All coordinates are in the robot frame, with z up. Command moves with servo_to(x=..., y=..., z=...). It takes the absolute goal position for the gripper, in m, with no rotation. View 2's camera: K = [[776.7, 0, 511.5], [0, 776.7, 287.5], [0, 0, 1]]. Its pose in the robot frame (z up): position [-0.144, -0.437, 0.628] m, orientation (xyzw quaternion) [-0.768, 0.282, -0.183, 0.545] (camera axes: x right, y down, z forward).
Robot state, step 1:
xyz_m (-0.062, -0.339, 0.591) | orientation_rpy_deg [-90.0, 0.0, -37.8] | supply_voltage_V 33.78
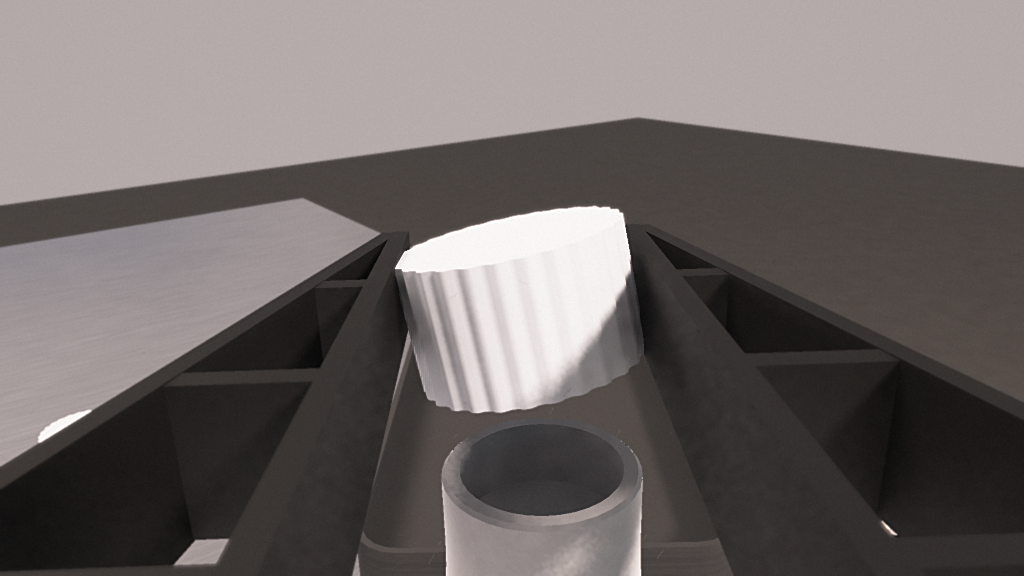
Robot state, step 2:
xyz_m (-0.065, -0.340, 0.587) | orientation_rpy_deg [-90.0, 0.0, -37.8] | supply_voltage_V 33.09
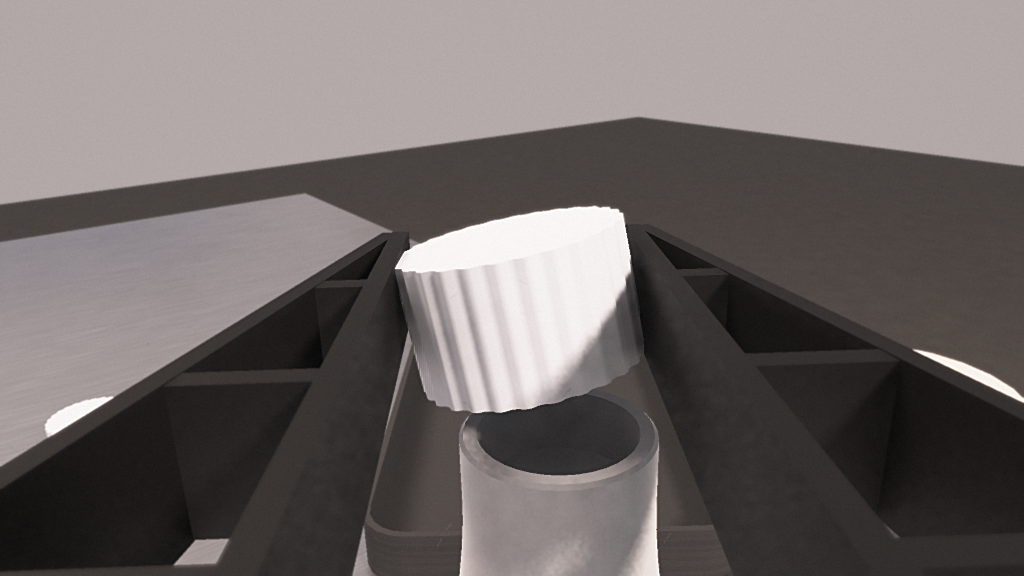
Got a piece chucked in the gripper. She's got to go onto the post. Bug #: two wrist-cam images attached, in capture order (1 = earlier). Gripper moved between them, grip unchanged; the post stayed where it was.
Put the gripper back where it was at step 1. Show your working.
Now at (-0.065, -0.340, 0.587)
Move by (0.003, 0.001, 0.004)
x: -0.065 + 0.003 = -0.062
y: -0.340 + 0.001 = -0.339
z: 0.587 + 0.004 = 0.591
=> servo_to(x=-0.062, y=-0.339, z=0.591)
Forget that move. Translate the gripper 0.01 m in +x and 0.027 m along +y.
servo_to(x=-0.055, y=-0.313, z=0.587)
